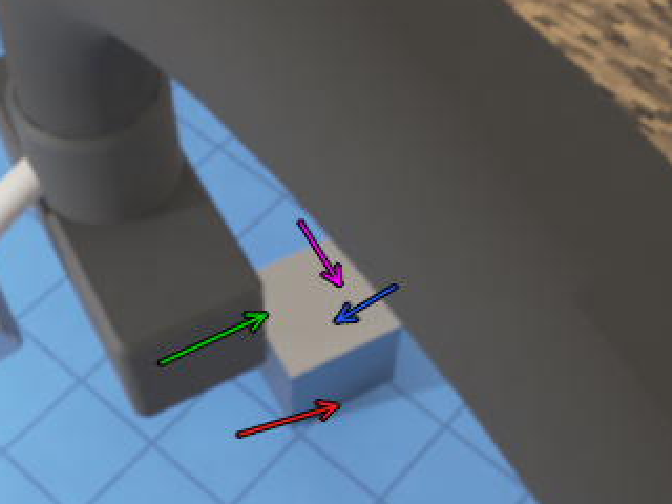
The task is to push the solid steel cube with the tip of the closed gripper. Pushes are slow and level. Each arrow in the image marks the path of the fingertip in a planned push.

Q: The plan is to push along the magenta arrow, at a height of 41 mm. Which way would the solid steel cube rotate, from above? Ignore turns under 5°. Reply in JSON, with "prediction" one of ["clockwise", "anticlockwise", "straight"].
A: {"prediction": "clockwise"}
